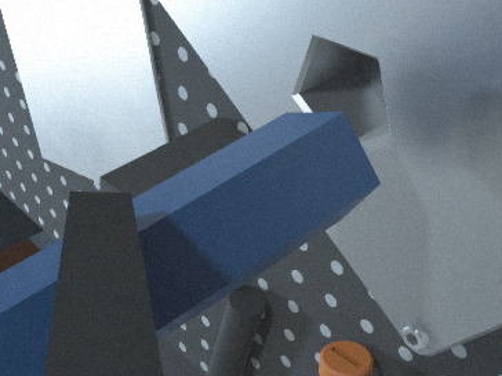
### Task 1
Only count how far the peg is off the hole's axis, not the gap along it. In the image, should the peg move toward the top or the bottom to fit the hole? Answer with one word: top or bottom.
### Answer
top

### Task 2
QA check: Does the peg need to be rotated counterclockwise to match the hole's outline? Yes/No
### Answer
No

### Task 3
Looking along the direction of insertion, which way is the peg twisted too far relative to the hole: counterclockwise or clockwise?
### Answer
counterclockwise

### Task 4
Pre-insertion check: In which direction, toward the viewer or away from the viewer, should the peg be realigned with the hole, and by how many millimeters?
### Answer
Away from the viewer, 4.2 mm

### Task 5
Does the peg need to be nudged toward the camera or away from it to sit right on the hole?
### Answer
Away from it
